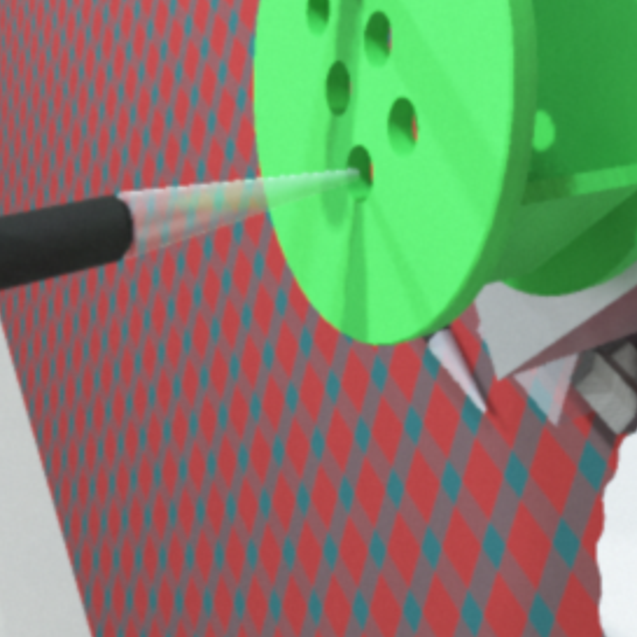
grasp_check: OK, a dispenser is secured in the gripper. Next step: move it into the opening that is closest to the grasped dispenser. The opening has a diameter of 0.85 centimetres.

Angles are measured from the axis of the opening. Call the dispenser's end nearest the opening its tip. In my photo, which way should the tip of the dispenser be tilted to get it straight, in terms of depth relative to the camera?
Toward the camera
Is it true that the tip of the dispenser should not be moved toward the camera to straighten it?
No
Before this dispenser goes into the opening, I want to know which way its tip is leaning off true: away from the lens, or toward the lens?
Away from the lens
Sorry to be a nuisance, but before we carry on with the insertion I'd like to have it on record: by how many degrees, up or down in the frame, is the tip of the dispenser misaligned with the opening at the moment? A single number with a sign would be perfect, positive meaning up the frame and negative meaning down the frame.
+4°
